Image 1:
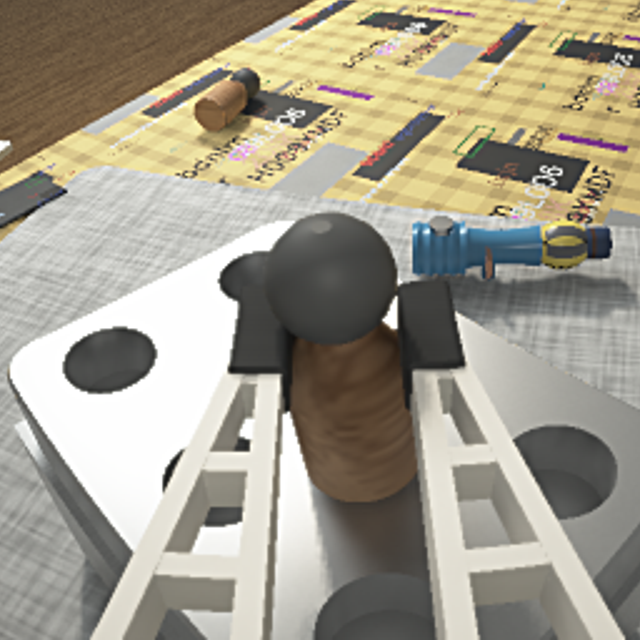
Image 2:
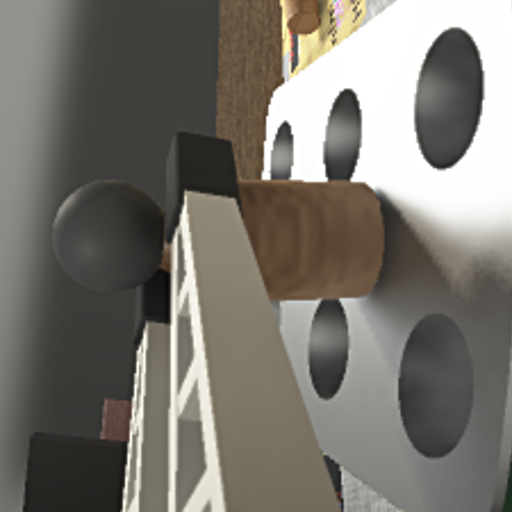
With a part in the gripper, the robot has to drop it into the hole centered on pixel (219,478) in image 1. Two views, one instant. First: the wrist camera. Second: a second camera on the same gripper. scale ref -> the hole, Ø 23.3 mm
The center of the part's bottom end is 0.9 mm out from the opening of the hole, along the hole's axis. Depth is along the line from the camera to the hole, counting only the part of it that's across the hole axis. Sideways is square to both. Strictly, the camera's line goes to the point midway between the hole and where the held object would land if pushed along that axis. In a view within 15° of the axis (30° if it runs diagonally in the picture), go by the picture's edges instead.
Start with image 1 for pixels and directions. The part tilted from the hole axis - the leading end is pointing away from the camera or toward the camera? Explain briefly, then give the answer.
Leading end at (363, 455)
50 mm back along its center line: (328, 266)
If it were straight, that would be at (345, 257)
The difference has a component of 6.0 px toward the camera
At about 4.04 px/mm, that's 6.0 / 4.04 = 1.5 mm
Its back end leans asin(1.5 / 50) = 2° that way, so its leading end points away from the camera
So: away
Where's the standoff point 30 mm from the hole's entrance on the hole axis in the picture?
(189, 375)
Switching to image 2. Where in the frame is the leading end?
(360, 238)
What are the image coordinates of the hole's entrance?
(327, 347)
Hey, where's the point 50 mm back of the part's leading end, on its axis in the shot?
(96, 235)
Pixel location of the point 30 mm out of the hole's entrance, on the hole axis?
(186, 342)
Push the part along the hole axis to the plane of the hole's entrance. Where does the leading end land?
(364, 239)
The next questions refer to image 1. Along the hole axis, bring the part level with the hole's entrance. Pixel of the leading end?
(363, 457)
